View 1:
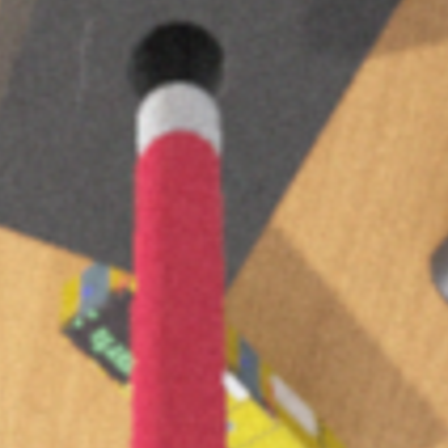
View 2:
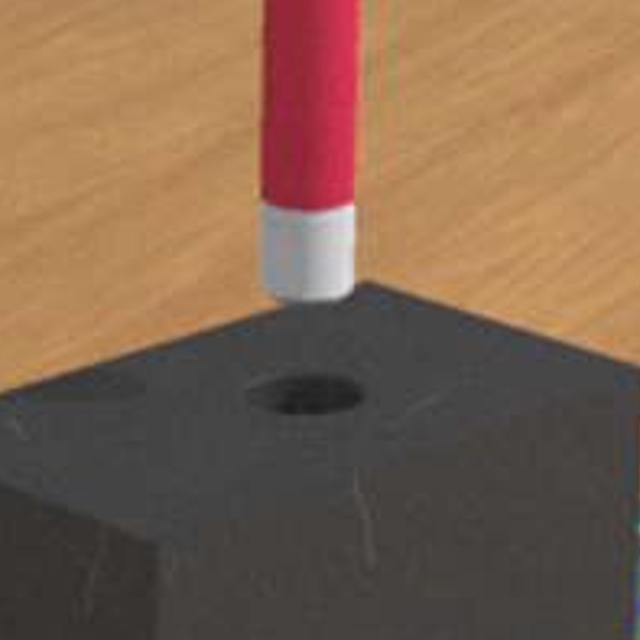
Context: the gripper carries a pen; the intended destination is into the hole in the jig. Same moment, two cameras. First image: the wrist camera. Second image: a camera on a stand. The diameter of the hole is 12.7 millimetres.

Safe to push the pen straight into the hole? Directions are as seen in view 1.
Yes. It's lined up and straight, so guide it straight in.
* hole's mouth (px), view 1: (178, 70)
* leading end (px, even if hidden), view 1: (179, 117)
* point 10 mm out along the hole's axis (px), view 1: (178, 113)
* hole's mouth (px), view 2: (303, 392)
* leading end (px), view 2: (304, 294)
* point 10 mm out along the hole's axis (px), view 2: (304, 301)
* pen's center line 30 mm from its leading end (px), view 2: (310, 13)
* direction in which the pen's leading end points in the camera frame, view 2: [-0.04, 0.96, 0.29]
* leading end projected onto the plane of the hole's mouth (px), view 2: (302, 392)
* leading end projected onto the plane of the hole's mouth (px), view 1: (178, 70)
